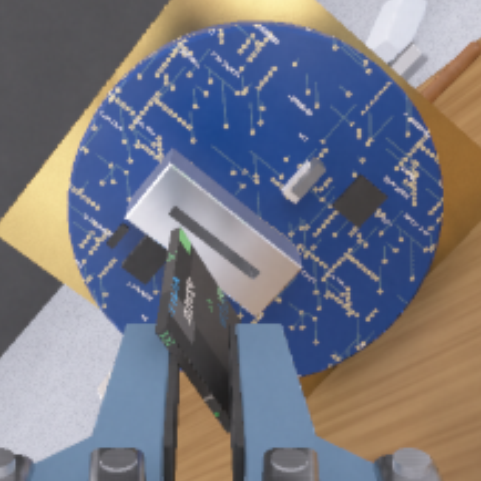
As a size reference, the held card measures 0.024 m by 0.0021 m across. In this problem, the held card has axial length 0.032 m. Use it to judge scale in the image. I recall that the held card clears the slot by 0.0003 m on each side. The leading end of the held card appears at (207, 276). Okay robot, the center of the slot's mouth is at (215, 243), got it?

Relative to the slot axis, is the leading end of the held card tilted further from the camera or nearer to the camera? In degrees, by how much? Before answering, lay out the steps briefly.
If it were straight, the held card would be seen about 22° from end-on
It's seen about 33° from end-on
Its rear end leans 33 - 22 = 11° further from the camera, so its leading end points nearer to the camera
Answer: nearer, 11°
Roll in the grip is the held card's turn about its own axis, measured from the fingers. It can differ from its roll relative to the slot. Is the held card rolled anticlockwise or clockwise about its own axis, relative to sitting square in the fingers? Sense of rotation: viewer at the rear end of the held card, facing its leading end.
anticlockwise
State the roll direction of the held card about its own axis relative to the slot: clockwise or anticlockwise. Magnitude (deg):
clockwise, 22°
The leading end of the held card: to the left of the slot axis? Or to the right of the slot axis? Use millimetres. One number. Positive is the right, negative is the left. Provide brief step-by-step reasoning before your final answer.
Leading end at (207, 276), slot at (215, 243)
Gap along the axis ≈ 26.4 mm
Pushed straight in, it lands at (206, 231)
Its miss has a component of 8.0 px to the left
Scale that way ≈ 4.56 px/mm
Offset = 8.0 / 4.56 = 1.8 mm
Answer: -1.8
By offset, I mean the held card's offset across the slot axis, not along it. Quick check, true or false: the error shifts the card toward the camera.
True
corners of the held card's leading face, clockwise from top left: (170, 230), (180, 226), (241, 319), (231, 323)
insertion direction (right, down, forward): [0.00, -0.39, 0.92]
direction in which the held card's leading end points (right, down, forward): [0.05, -0.55, 0.83]
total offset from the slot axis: 3.4 mm
